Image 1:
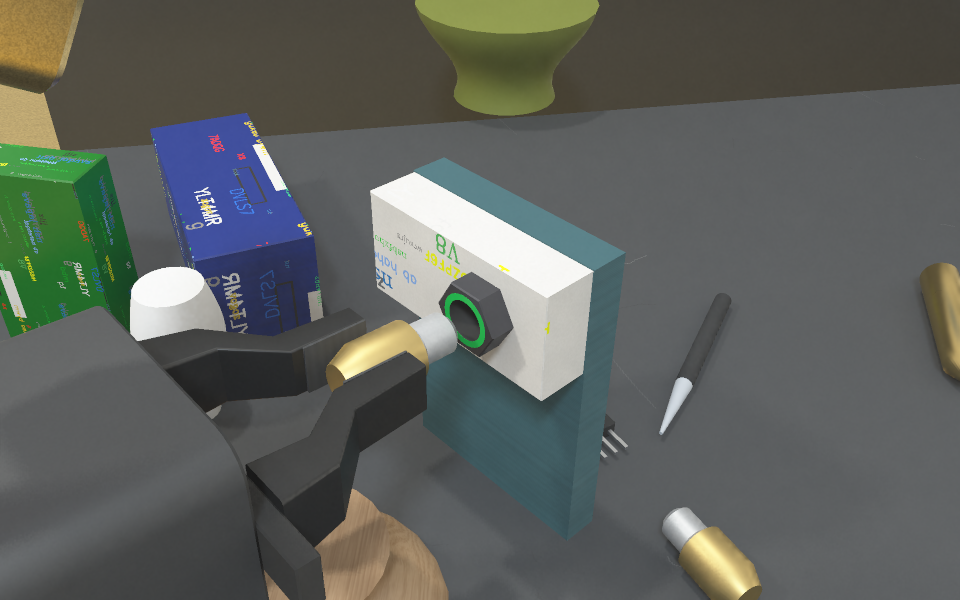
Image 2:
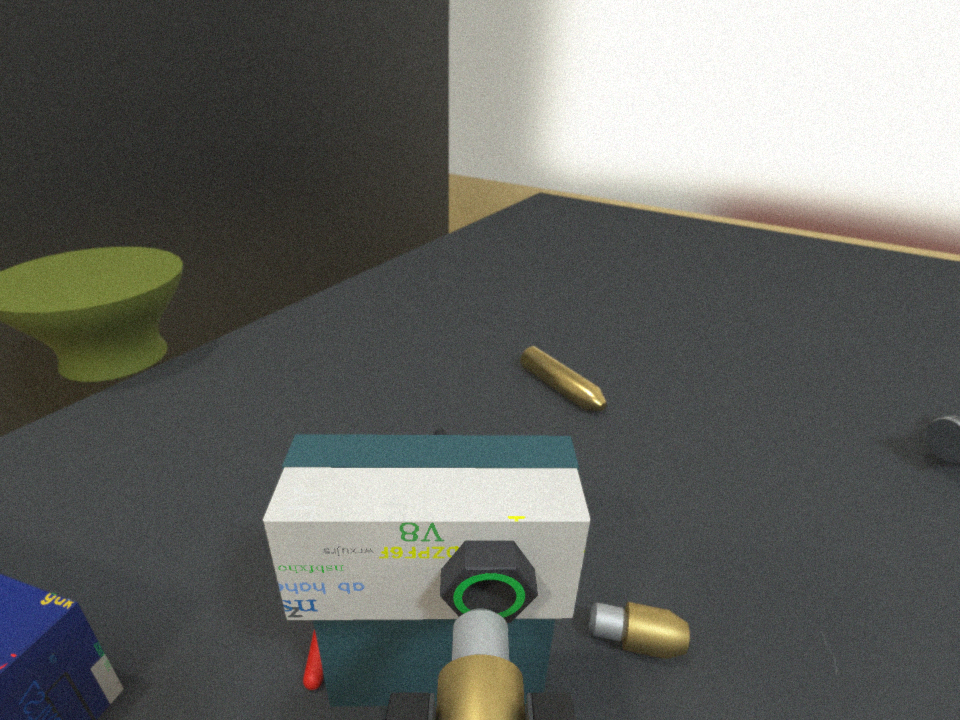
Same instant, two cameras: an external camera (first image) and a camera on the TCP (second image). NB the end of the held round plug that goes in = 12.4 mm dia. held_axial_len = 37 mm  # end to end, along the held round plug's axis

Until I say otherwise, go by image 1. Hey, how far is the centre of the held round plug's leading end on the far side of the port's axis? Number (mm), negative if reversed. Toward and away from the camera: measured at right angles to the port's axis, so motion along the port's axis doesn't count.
3.1
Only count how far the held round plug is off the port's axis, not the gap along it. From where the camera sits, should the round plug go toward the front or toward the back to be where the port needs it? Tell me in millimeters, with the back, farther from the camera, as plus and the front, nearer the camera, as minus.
-3.1 mm
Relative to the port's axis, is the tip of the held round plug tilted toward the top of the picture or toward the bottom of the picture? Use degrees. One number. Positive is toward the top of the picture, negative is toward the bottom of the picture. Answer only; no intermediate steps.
-2
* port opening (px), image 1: (464, 320)
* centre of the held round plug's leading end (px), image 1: (447, 330)
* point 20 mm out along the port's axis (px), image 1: (410, 351)
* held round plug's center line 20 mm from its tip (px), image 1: (391, 358)
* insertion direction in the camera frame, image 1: [0.73, -0.40, 0.56]
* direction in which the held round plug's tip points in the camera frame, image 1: [0.75, -0.36, 0.56]
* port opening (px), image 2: (489, 597)
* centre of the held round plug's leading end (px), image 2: (480, 620)
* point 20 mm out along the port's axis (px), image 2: (493, 682)
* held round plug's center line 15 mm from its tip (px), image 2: (480, 685)
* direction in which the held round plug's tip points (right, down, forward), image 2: [0.00, -0.48, 0.88]
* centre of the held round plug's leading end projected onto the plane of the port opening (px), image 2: (480, 603)
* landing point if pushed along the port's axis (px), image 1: (459, 323)
